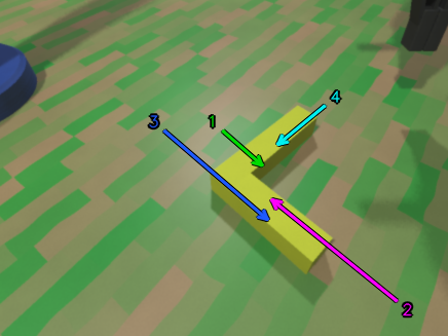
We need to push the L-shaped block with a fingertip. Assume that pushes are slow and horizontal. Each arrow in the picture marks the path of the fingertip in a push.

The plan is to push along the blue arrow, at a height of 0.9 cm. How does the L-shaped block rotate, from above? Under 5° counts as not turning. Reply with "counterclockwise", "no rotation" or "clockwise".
counterclockwise
